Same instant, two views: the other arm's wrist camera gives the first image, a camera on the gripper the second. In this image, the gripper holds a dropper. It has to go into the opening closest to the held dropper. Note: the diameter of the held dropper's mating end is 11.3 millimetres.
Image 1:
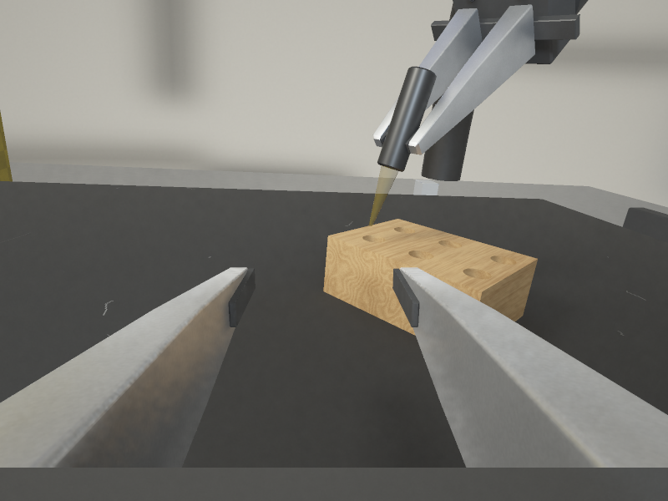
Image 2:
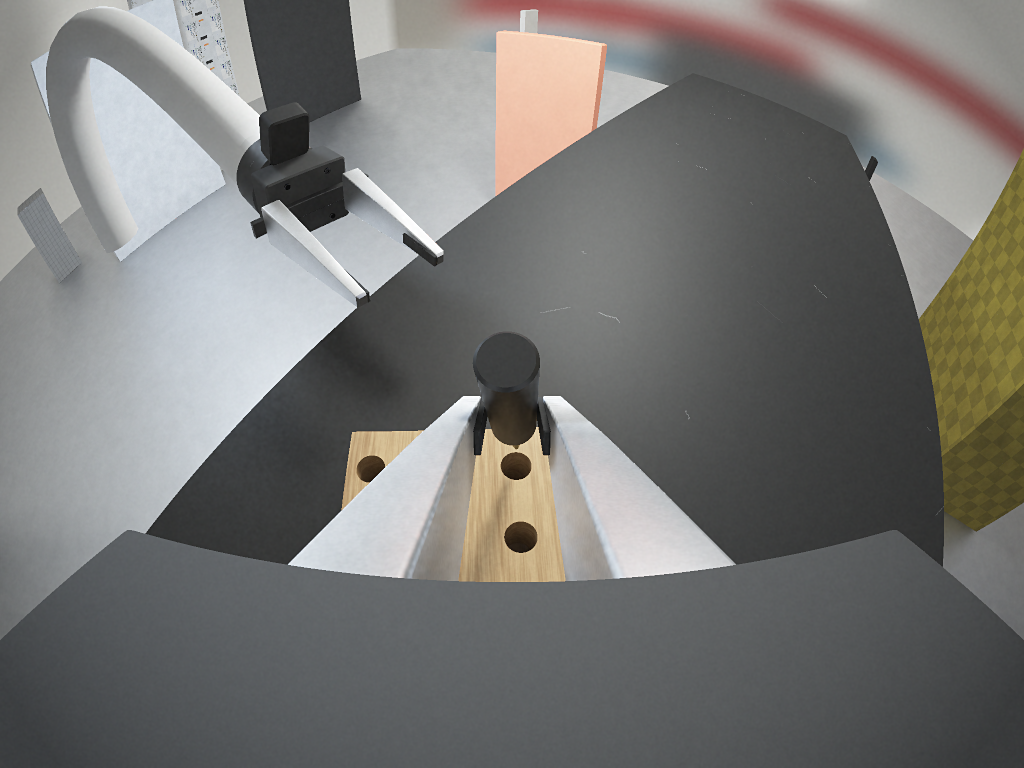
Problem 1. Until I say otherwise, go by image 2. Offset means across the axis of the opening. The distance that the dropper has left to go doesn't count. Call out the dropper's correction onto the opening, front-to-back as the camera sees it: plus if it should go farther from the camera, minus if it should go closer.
-5 mm
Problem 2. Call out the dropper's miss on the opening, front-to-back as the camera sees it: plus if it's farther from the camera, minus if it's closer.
+5 mm
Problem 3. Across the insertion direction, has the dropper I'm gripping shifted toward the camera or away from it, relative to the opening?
It has shifted away from the camera.
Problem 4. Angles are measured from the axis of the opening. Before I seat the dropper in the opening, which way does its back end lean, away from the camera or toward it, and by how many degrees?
Toward the camera, by 15 degrees.
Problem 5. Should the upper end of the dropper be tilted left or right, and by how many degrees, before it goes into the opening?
Right, 2 degrees
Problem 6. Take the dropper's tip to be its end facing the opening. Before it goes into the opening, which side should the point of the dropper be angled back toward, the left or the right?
It should be angled back toward the left.
